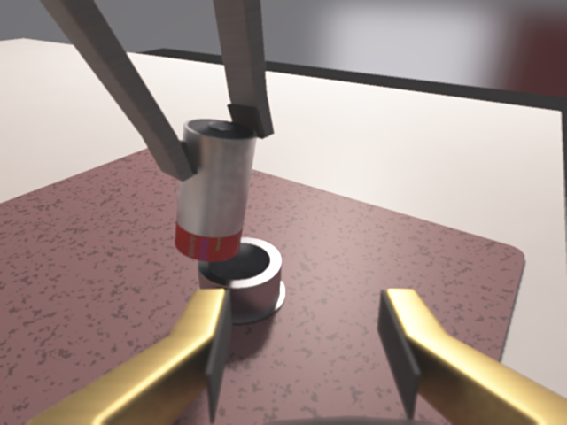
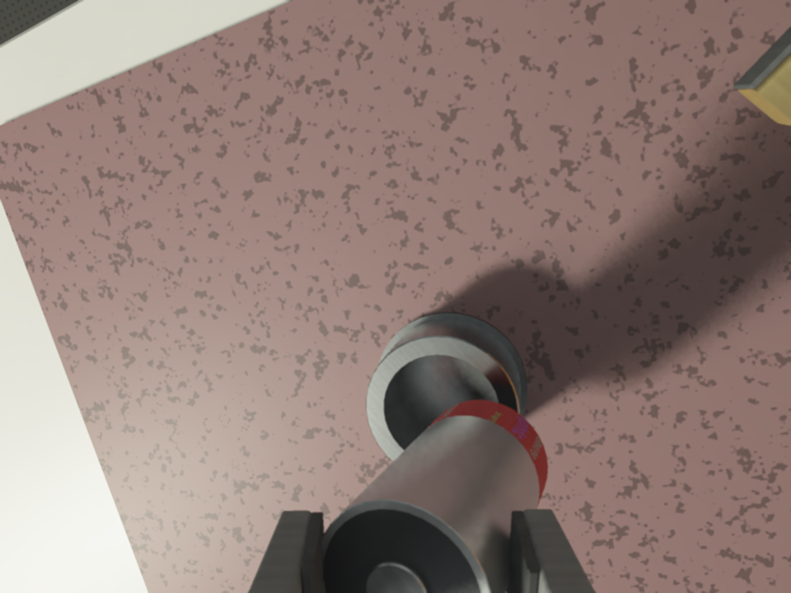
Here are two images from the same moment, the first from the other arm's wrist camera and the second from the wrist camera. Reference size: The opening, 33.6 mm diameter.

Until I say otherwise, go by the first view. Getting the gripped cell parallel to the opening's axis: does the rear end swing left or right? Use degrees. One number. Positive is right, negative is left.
-10
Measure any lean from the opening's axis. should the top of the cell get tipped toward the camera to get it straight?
yes
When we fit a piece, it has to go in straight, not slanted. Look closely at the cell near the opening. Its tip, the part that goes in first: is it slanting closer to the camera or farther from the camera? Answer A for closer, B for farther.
A
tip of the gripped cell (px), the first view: (207, 244)
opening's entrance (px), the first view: (239, 260)
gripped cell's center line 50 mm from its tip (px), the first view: (218, 151)
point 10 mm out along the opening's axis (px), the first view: (238, 244)
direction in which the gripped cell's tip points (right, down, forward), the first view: [-0.18, 0.89, 0.43]
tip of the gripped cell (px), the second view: (484, 459)
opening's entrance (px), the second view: (440, 411)
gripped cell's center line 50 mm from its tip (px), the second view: (420, 558)
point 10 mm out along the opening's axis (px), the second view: (435, 424)
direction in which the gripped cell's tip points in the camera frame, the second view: [0.38, -0.13, 0.92]
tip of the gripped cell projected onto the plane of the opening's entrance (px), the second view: (487, 441)
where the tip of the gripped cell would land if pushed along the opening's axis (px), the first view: (209, 262)
